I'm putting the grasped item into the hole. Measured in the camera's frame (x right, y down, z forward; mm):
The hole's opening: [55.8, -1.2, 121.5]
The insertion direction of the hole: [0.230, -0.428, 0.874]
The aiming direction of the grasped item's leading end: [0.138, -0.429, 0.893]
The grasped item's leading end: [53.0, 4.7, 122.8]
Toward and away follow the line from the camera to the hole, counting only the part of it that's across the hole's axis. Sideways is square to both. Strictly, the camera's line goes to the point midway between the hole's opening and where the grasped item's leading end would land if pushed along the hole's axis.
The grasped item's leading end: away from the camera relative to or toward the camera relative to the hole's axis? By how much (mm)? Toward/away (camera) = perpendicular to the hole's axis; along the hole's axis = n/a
Away, 4 mm
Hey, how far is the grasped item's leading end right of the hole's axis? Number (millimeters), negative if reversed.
-5
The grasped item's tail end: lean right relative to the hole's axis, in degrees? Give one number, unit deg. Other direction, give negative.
5
